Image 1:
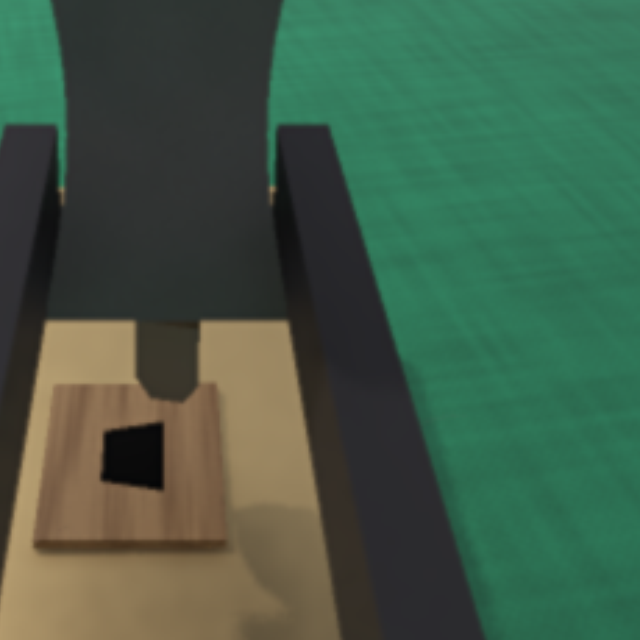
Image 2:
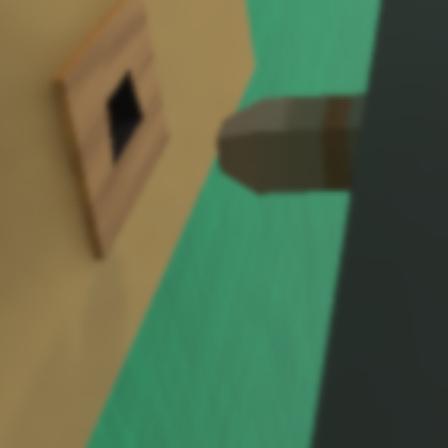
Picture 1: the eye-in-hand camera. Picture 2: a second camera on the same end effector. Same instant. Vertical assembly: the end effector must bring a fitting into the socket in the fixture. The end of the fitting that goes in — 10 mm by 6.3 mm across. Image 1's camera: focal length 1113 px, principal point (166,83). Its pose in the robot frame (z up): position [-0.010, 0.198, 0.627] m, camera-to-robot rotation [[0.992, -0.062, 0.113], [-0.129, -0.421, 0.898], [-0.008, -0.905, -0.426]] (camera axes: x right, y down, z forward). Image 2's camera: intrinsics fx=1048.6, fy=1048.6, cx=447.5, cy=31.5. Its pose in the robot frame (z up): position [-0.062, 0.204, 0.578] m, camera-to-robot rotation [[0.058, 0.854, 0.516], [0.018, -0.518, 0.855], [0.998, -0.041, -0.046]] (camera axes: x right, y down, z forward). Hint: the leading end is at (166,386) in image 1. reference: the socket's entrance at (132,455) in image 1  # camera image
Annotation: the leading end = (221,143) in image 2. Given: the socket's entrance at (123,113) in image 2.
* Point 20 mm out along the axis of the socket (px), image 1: (128,302)
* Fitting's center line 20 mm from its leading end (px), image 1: (166,219)
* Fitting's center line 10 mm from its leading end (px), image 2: (319,139)
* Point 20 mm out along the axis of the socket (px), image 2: (320,106)
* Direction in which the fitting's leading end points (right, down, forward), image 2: [-1.00, 0.04, 0.02]
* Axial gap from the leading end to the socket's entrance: 9.5 mm
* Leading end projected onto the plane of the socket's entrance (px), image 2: (129,146)
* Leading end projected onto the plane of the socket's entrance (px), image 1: (167,456)
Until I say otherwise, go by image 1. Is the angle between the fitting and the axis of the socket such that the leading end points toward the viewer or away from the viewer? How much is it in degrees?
1 degree toward
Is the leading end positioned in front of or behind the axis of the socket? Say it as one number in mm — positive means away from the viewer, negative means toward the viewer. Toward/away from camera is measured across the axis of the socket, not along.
-0.3
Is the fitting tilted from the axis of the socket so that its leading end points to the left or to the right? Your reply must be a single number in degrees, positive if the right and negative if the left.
-1
